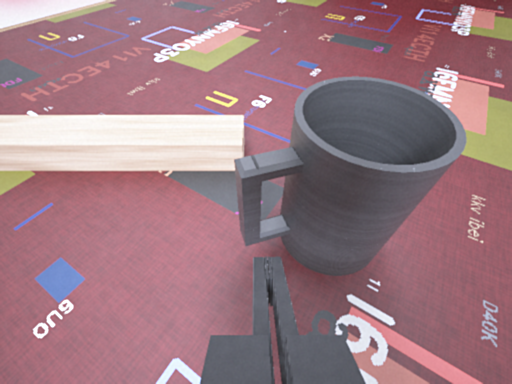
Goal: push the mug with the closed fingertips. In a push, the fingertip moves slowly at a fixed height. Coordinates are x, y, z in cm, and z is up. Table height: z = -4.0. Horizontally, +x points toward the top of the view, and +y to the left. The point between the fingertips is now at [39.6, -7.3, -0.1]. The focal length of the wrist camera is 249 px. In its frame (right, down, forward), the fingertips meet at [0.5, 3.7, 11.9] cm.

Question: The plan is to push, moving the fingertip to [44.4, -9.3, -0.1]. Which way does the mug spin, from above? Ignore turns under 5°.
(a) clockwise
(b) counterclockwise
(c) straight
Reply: a
